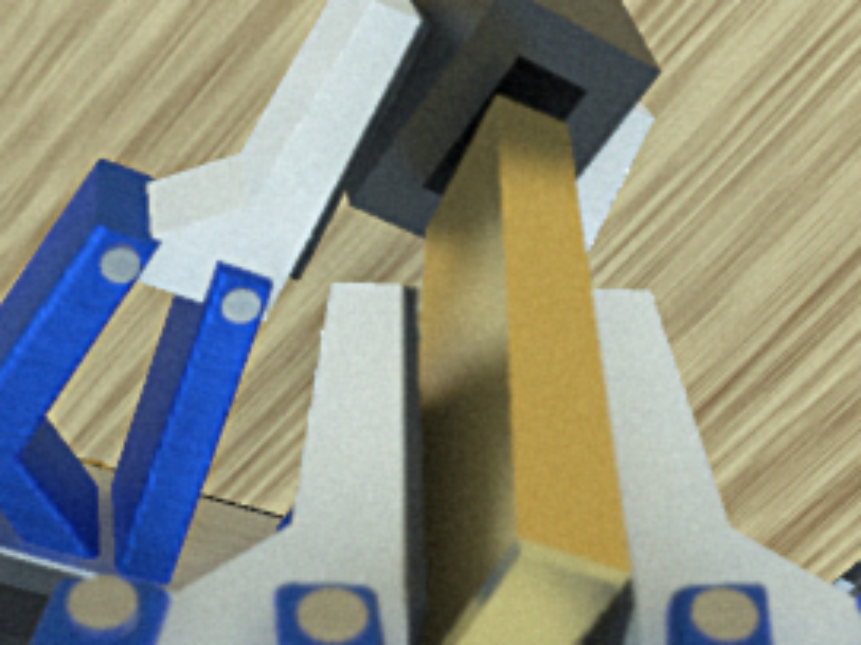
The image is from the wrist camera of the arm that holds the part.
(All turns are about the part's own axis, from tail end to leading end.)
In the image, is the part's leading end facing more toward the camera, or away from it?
away
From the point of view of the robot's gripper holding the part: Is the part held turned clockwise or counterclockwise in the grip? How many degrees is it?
21° clockwise
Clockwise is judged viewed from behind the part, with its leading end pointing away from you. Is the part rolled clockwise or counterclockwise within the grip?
clockwise
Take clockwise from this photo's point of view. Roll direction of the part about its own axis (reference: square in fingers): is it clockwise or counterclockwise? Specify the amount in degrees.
21° clockwise
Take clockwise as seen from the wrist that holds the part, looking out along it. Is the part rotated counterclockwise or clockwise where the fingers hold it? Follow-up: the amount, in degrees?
21° clockwise
